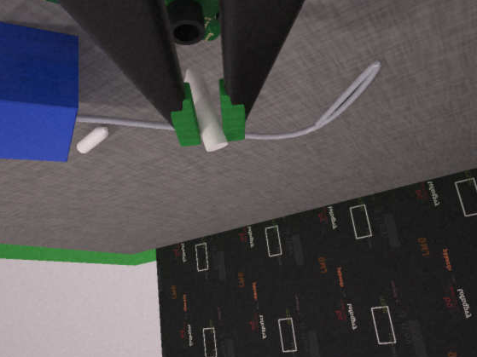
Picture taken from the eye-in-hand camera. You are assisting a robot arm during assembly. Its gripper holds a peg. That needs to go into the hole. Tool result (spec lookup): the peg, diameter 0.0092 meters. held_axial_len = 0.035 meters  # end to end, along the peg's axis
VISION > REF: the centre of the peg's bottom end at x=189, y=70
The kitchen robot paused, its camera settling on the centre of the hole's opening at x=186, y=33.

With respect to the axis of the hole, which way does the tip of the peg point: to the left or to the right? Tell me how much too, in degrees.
left, 13°
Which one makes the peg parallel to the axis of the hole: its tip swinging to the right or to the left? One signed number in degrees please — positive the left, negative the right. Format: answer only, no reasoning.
-13
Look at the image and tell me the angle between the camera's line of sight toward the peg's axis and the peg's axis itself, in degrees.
66°
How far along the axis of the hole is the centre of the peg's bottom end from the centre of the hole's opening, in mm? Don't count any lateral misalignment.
18.6 mm
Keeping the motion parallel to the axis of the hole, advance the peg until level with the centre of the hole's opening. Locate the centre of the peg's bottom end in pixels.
x=186, y=32
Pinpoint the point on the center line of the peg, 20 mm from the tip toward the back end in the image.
x=205, y=114
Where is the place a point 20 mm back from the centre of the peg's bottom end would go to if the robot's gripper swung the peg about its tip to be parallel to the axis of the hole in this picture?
x=194, y=112
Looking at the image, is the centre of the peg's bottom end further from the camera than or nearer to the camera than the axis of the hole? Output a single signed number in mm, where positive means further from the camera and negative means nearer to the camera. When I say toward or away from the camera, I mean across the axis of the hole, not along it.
-0.2
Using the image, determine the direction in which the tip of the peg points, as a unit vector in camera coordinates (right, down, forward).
[-0.34, -0.93, 0.11]
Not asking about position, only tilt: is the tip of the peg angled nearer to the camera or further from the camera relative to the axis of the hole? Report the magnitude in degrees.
nearer, 10°
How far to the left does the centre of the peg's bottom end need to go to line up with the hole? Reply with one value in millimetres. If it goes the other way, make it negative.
-0.2
